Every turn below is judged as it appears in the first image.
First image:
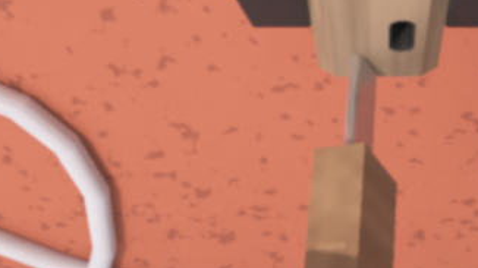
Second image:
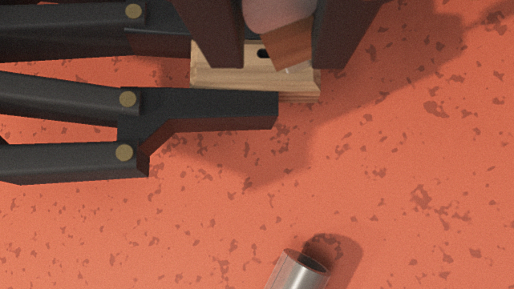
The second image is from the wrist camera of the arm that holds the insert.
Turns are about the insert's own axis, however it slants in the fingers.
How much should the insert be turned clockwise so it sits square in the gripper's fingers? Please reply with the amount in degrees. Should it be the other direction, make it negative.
+20
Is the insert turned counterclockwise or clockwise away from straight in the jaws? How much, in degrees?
counterclockwise, 20°
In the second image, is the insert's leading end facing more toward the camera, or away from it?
away
